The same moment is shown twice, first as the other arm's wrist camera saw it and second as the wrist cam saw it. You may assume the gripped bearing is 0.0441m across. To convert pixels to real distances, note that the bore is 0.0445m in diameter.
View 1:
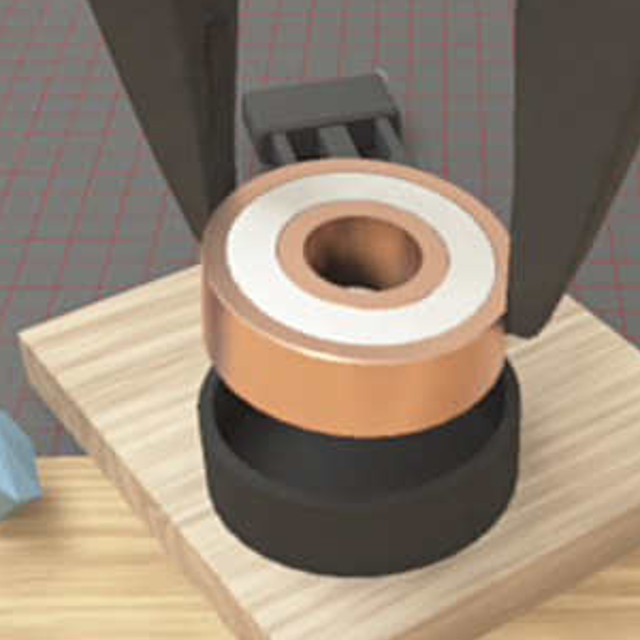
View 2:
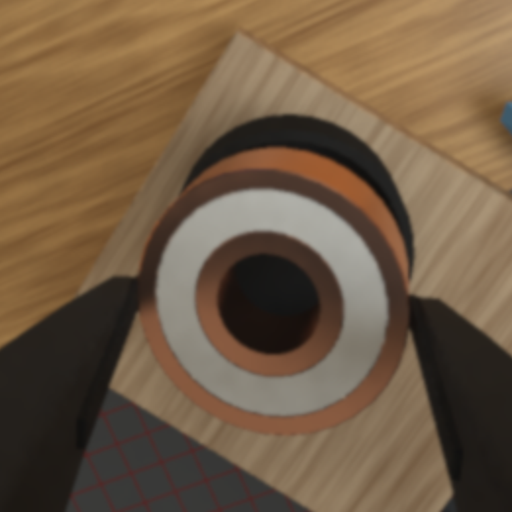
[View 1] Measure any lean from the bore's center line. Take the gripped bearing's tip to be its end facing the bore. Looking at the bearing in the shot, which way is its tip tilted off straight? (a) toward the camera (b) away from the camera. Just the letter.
b
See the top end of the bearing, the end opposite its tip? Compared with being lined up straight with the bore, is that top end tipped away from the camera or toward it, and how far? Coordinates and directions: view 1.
Toward the camera, 5 degrees.
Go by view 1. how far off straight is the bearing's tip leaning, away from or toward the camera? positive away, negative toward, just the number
+5°
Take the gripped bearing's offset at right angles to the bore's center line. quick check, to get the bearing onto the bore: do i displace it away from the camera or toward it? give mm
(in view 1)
away from the camera, 3 mm
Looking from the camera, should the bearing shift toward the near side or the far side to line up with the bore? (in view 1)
Far side
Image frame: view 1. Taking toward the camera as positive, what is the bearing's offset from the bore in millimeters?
3 mm
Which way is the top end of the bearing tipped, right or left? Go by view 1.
It's tipped right.
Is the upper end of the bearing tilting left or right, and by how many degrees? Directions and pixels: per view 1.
Right, 7 degrees
